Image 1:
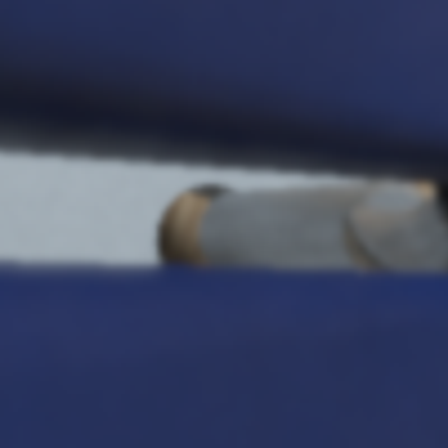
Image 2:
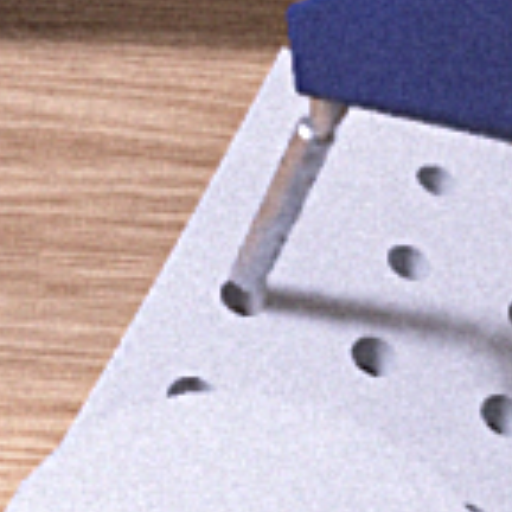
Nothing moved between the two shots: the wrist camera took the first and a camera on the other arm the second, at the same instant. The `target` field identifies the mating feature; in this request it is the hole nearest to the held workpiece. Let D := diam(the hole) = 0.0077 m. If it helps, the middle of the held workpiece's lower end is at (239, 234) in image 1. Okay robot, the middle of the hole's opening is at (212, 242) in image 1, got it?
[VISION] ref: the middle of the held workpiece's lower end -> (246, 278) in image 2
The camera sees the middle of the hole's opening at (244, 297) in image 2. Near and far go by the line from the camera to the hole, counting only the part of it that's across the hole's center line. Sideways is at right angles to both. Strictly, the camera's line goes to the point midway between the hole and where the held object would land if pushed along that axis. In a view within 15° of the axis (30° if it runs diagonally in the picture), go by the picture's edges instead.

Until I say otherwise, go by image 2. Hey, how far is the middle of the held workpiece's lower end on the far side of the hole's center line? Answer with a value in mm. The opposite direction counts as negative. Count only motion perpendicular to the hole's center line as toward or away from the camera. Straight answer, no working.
0
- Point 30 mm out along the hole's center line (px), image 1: (365, 205)

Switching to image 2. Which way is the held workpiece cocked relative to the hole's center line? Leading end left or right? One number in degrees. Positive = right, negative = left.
-3

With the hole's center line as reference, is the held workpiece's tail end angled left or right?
Right
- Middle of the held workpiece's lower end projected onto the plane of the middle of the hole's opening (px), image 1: (224, 237)

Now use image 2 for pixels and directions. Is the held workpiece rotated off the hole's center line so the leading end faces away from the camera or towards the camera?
Towards

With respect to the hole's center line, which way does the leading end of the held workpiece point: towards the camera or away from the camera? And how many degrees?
2° towards
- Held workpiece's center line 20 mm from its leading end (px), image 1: (334, 232)
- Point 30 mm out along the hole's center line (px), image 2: (301, 151)
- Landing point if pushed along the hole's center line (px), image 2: (240, 293)
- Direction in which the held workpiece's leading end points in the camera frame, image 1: [-0.41, -0.01, 0.91]
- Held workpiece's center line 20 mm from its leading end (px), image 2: (292, 183)
